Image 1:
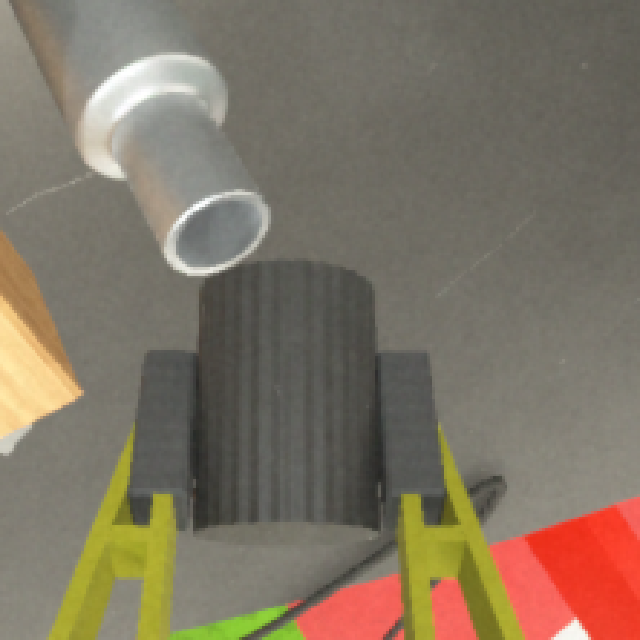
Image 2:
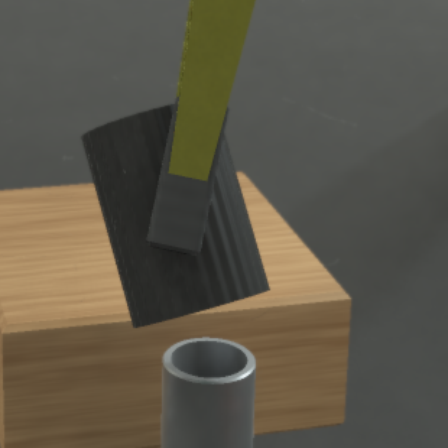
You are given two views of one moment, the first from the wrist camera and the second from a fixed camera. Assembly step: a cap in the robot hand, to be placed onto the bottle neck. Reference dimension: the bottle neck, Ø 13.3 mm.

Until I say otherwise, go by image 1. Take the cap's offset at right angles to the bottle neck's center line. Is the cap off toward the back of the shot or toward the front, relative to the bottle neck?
Toward the back
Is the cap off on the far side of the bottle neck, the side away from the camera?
Yes
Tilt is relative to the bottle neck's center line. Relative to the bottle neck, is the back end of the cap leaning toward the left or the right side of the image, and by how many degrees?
Toward the left side, 29 degrees
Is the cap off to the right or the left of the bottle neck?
It's off to the right.
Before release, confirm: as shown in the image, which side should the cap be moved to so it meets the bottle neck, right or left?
Left
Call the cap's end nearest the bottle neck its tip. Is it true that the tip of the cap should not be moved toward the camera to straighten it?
Yes
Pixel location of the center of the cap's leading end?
[286, 292]
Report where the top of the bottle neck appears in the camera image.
[219, 235]
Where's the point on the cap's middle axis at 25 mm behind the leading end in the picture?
[286, 514]
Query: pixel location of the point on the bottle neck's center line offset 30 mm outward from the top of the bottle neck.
[339, 443]
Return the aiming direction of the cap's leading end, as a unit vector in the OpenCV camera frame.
[0.00, -0.90, 0.43]
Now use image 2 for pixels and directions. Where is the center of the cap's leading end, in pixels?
[201, 308]
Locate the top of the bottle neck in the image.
[209, 358]
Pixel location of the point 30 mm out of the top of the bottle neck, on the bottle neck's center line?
[214, 160]
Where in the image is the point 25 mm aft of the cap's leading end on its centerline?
[152, 134]
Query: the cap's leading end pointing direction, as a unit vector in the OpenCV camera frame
[0.27, 0.95, -0.15]
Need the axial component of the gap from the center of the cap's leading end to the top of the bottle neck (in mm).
9.7 mm
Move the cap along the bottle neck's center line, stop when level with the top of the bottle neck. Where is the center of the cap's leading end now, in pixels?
[200, 372]
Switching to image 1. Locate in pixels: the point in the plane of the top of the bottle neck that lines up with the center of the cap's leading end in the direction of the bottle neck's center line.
[250, 232]
